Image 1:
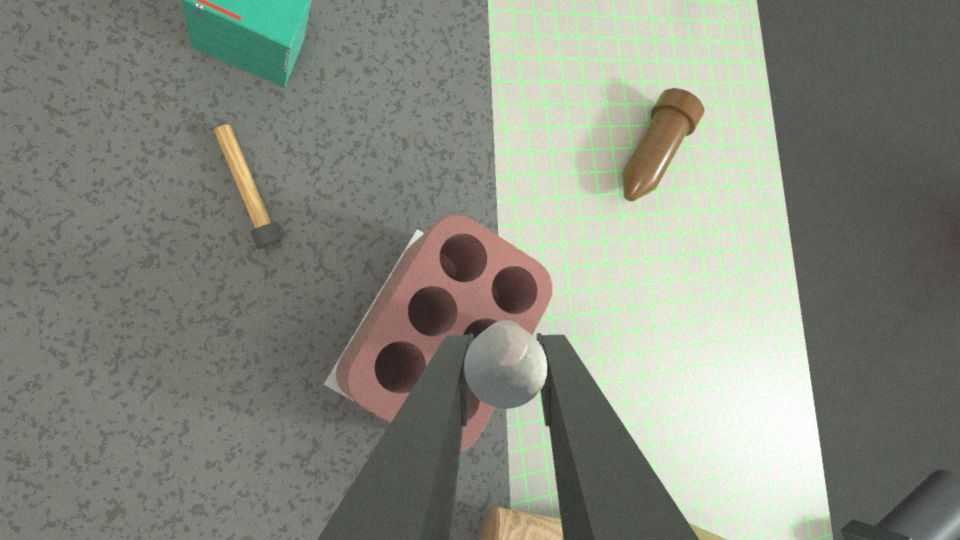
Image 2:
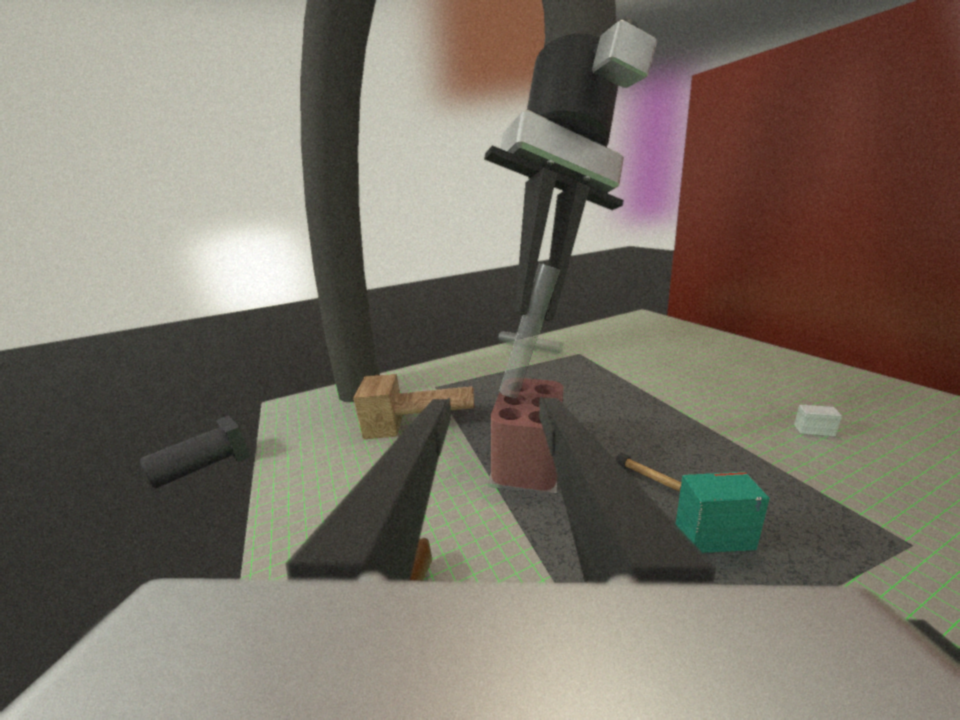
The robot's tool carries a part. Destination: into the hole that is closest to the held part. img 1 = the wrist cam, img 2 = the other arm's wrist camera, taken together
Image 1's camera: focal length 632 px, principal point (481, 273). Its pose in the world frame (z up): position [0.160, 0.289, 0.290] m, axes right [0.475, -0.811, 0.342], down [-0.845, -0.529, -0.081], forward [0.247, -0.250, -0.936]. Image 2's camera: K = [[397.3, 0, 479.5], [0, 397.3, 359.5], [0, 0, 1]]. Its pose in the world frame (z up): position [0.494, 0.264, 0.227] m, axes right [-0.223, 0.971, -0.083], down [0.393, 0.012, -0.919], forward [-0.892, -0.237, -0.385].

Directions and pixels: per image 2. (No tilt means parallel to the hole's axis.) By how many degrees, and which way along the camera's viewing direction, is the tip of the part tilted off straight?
10.3° toward the camera
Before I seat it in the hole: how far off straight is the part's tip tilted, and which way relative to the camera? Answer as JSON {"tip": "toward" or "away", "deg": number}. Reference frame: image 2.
{"tip": "toward", "deg": 10.3}
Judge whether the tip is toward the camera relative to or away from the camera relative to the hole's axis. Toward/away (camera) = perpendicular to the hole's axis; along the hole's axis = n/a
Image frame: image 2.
toward
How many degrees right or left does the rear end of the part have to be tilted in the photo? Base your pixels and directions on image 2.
16.0° left.
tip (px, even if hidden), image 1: (505, 342)
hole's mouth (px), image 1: (485, 343)
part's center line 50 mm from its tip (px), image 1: (505, 350)
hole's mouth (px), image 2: (514, 399)
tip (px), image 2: (508, 394)
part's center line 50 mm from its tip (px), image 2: (526, 338)
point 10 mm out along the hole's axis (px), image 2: (514, 389)
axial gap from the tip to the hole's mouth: 6 mm
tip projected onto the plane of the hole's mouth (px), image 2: (508, 400)
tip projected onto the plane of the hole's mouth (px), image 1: (500, 343)
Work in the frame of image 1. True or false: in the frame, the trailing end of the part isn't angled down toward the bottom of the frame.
False
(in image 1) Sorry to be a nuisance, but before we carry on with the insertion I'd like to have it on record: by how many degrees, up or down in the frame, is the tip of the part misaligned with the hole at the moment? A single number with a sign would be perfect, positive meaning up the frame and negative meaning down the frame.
+2.5°
